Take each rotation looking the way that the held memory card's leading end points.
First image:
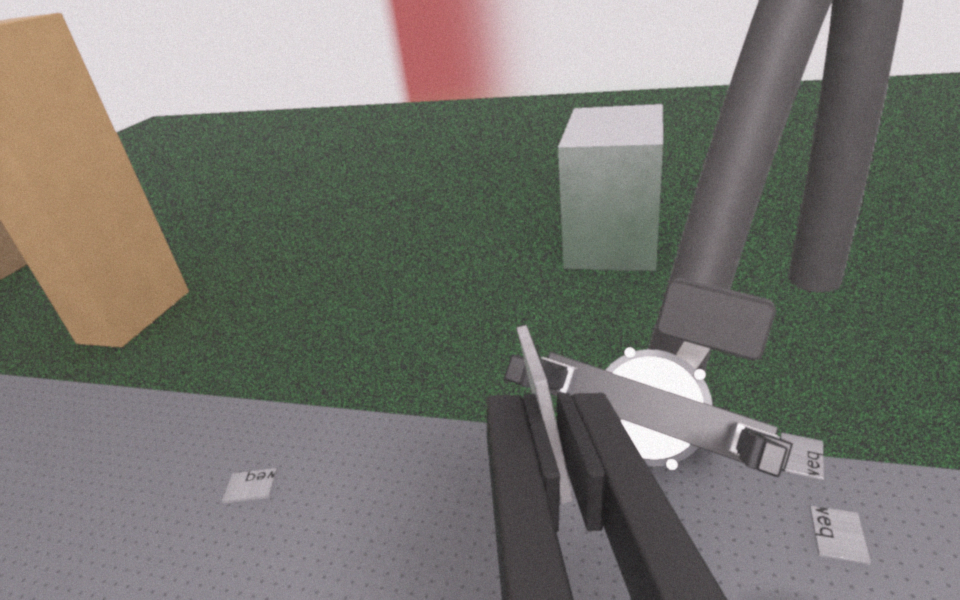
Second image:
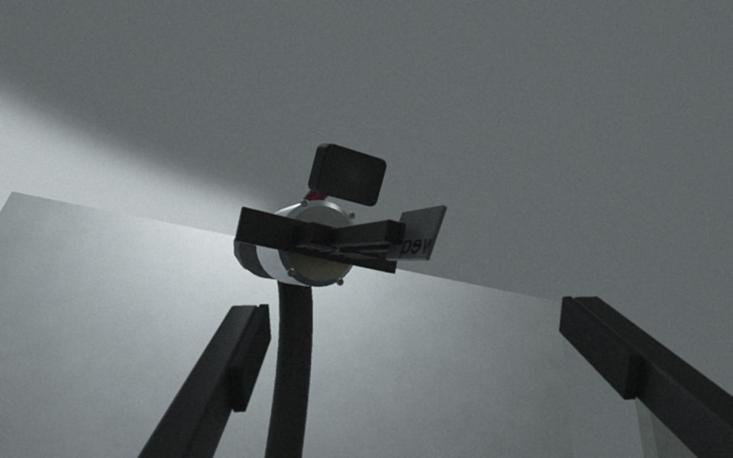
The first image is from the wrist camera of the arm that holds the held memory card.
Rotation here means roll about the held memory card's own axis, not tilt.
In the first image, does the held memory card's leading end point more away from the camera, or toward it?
away
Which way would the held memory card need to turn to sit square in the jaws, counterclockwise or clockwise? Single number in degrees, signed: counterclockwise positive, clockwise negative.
-13
